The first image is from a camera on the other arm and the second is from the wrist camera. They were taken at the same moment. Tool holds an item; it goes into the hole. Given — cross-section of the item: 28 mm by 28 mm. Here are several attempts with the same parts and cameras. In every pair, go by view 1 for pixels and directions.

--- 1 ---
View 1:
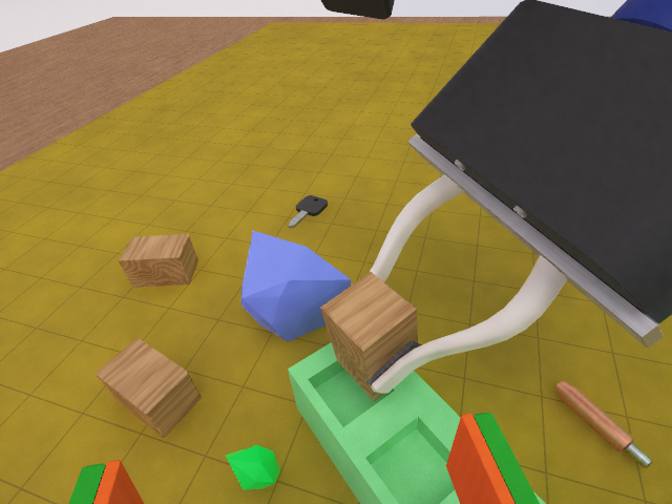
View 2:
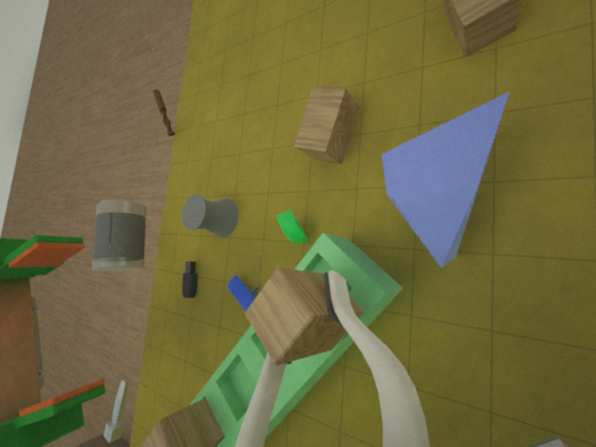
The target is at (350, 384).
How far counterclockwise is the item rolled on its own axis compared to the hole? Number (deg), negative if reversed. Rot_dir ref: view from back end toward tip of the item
2

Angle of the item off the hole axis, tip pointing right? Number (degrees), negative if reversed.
6

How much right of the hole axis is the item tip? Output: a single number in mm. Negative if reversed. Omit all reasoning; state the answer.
13.3

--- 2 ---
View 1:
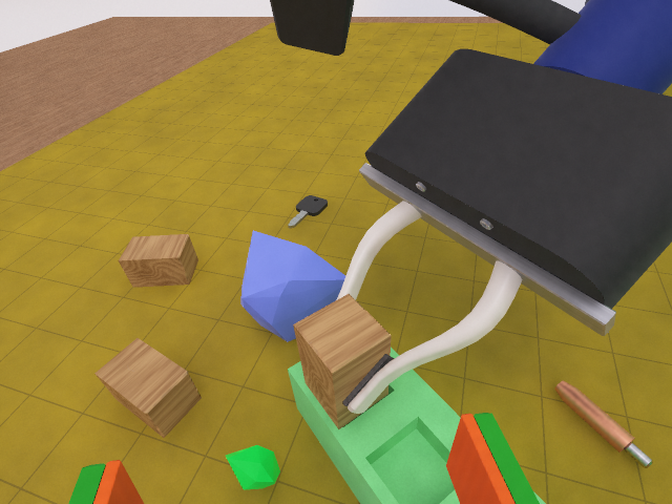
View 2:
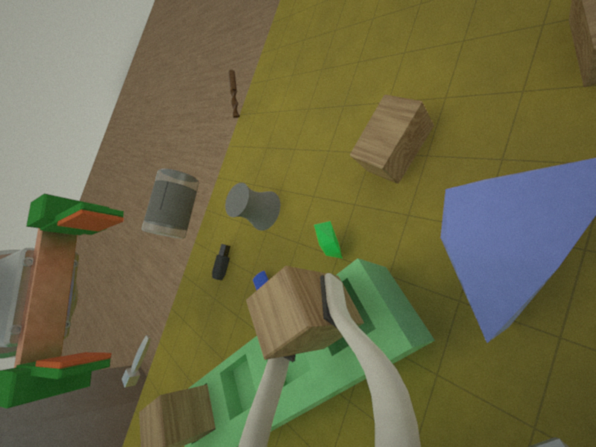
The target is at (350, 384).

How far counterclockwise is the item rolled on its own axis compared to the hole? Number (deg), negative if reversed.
0

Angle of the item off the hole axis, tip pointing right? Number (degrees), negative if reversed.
0

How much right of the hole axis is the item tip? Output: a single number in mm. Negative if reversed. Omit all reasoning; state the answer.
-2.2

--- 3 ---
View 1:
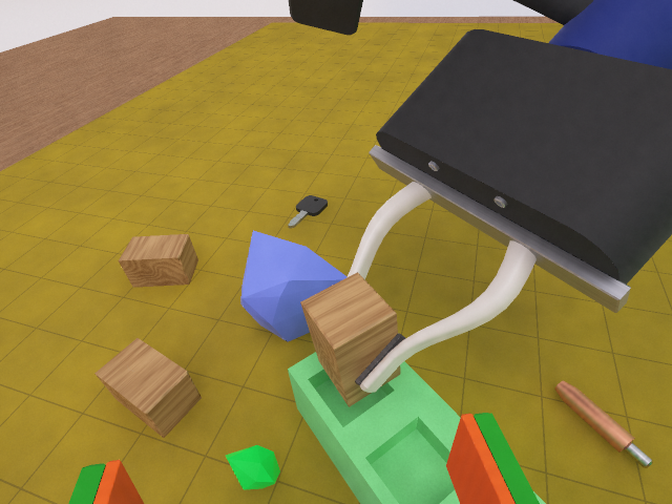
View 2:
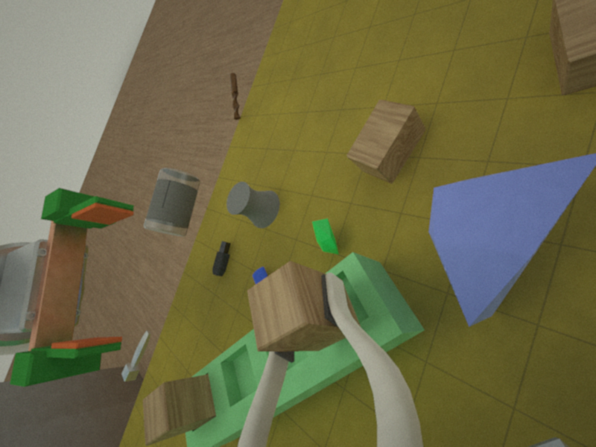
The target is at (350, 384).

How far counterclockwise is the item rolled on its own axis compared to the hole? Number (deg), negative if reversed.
-5

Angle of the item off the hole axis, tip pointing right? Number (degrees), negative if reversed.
5

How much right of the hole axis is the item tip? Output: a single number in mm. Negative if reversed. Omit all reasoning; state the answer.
4.5

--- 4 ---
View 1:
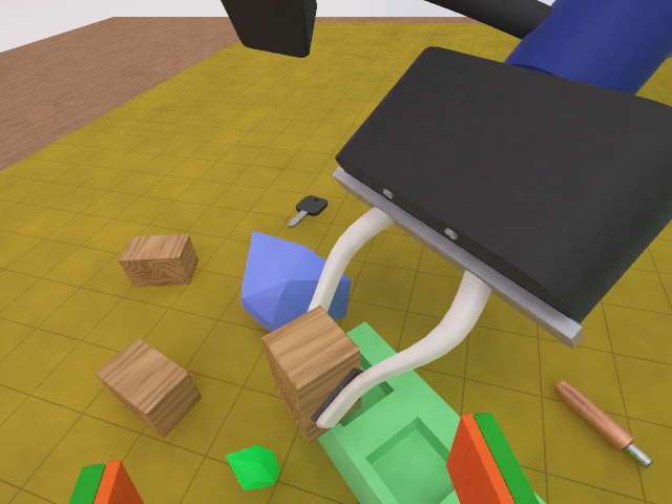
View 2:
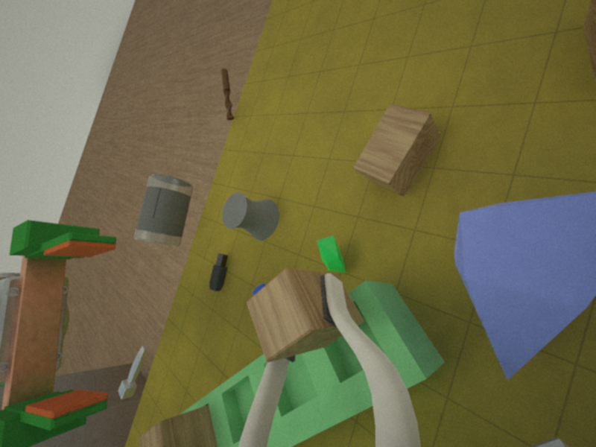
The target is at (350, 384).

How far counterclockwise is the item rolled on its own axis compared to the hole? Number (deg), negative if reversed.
0

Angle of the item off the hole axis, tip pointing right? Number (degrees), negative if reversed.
0

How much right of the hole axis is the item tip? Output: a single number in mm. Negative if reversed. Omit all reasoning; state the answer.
-15.6
